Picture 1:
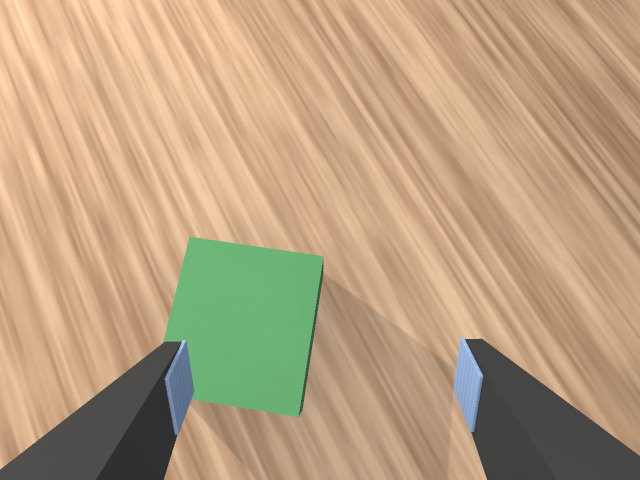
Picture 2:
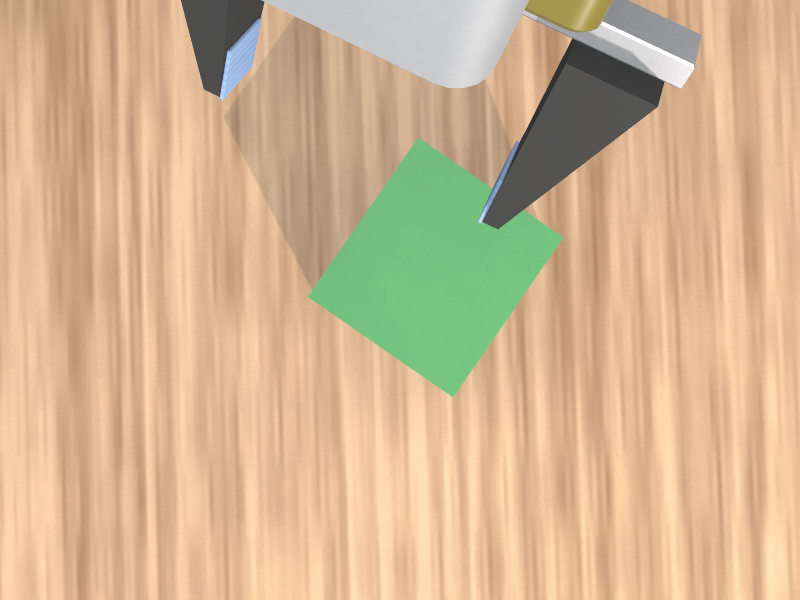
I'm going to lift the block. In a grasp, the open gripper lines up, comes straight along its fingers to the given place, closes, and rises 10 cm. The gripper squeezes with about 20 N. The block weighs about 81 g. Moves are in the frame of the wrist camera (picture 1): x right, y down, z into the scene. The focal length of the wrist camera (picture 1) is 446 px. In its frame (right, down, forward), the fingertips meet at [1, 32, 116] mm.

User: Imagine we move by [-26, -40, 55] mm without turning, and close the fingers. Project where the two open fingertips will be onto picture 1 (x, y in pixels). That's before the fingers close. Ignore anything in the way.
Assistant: [163, 221] and [343, 219]

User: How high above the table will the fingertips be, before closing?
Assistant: 34 mm

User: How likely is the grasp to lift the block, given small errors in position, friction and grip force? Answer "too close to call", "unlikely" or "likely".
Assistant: unlikely
